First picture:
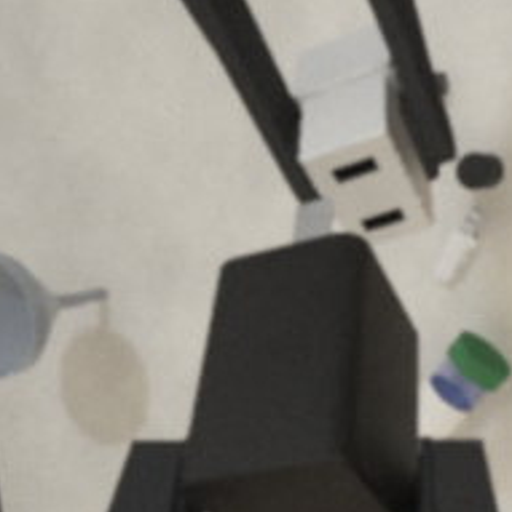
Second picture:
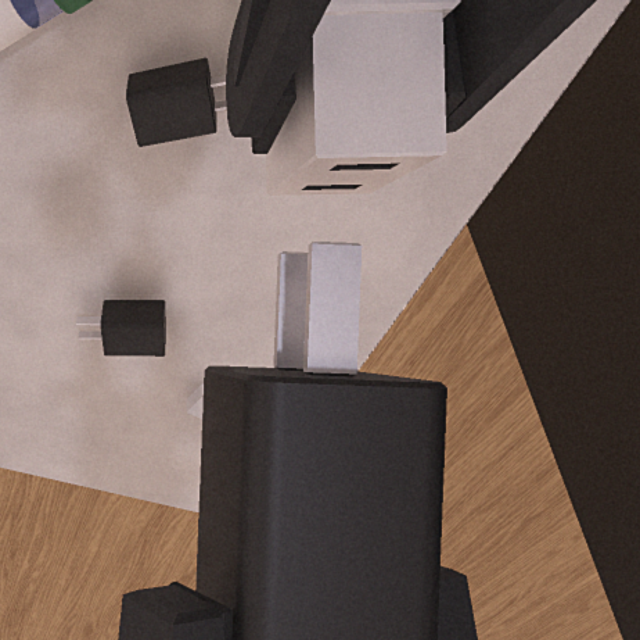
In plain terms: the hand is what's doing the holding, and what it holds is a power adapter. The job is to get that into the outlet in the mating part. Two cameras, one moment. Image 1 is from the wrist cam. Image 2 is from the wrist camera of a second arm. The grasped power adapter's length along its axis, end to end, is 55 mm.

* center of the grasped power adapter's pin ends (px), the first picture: (330, 228)
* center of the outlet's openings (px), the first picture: (369, 196)
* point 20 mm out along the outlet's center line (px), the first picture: (369, 274)
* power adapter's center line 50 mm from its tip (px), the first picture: (306, 488)
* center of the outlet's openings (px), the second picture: (346, 177)
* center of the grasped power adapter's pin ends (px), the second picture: (317, 247)
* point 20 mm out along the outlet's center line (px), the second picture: (350, 320)
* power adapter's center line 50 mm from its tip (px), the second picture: (302, 618)
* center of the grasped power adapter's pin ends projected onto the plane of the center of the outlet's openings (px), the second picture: (315, 172)
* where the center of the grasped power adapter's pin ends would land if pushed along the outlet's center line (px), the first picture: (332, 190)

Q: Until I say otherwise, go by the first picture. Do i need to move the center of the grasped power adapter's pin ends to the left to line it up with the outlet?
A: no

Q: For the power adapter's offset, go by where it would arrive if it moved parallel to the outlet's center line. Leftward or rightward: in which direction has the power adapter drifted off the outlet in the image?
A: Leftward

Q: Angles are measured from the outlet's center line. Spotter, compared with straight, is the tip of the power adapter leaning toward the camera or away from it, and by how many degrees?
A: Toward the camera, 3°

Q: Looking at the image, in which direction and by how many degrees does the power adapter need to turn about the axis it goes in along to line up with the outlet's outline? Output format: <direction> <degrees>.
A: counterclockwise 2

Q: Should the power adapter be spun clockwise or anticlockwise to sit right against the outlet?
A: anticlockwise

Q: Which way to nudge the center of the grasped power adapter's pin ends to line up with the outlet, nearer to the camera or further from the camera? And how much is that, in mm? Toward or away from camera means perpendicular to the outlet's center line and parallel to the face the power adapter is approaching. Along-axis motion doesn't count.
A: further, 1.2 mm

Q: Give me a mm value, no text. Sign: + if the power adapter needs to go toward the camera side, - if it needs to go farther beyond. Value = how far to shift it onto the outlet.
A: -1.2

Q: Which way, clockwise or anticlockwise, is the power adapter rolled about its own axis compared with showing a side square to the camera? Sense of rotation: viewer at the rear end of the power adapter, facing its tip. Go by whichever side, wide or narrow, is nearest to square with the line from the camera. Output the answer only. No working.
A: anticlockwise

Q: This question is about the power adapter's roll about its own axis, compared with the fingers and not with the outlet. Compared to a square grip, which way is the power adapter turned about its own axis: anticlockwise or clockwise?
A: anticlockwise

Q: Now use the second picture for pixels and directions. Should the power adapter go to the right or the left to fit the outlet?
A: It should go to the right.

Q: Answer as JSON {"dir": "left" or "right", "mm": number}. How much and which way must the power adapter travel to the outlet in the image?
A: {"dir": "right", "mm": 4.1}
